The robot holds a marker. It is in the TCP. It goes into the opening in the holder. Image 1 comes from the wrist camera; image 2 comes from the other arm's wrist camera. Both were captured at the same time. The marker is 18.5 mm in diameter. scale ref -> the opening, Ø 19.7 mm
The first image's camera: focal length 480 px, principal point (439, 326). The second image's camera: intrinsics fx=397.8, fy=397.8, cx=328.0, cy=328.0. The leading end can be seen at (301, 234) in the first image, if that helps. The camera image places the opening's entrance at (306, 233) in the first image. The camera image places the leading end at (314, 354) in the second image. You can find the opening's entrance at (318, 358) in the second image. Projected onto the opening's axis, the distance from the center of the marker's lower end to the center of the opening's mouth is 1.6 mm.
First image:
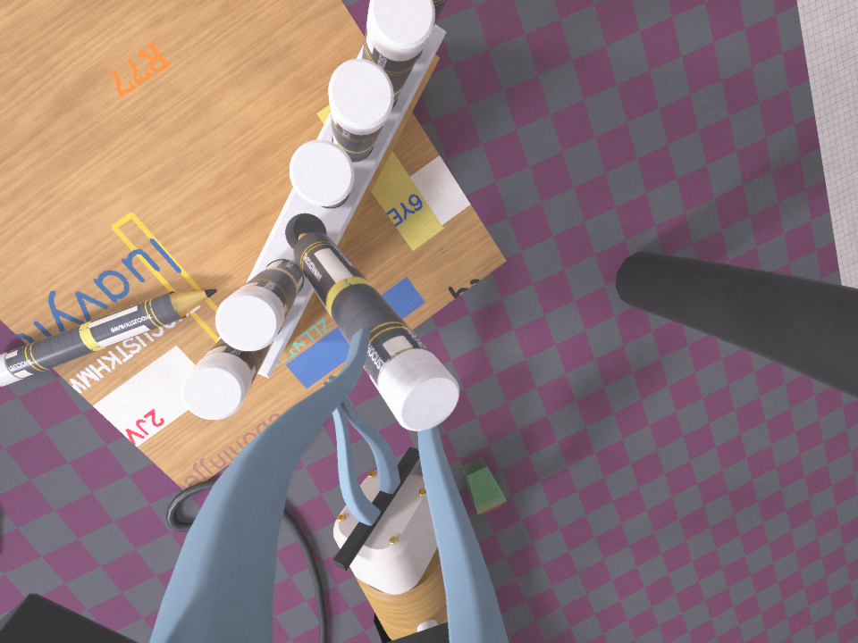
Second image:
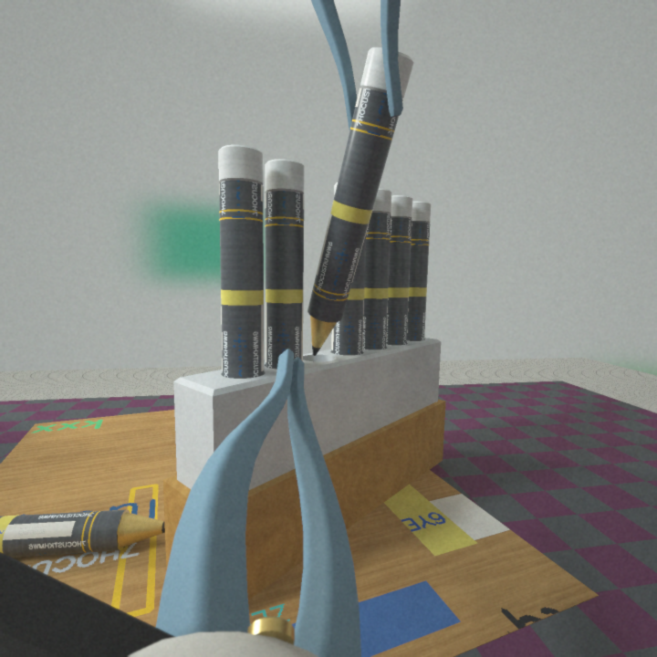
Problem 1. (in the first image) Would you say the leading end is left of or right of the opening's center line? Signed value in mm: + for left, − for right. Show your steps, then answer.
Leading end at (301, 234), opening at (306, 233)
Gap along the axis ≈ 1.6 mm
Pushed straight in, it lands at (301, 234)
Its miss has a component of 4.8 px left
Scale that way ≈ 2.12 px/mm
Offset = 4.8 / 2.12 = 2.3 mm
Final answer: 2.3

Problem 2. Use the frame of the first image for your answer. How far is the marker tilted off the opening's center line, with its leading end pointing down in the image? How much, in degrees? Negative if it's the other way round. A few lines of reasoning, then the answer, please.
Leading end at (301, 234)
50 mm back along its center line: (330, 273)
If it were straight, that would be at (291, 241)
The difference has a component of 34.1 px down in the image
At about 2.56 px/mm, that's 34.1 / 2.56 = 13.3 mm
Its back end leans asin(13.3 / 50) = 15° that way, so its leading end points up in the image
Final answer: -15

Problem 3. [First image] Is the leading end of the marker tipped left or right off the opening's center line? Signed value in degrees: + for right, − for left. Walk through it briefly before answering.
Leading end at (301, 234)
50 mm back along its center line: (330, 273)
If it were straight, that would be at (291, 241)
The difference has a component of 36.9 px right
At about 2.62 px/mm, that's 36.9 / 2.62 = 14.1 mm
Its back end leans asin(14.1 / 50) = 16° that way, so its leading end points left
Final answer: -16
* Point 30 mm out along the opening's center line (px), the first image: (301, 237)
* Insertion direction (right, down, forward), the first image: [-0.20, -0.23, 0.95]
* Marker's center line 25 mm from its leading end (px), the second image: (324, 314)
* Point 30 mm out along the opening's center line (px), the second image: (319, 303)
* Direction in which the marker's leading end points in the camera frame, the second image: [-0.23, 0.87, 0.44]
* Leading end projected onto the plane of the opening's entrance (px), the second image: (314, 357)
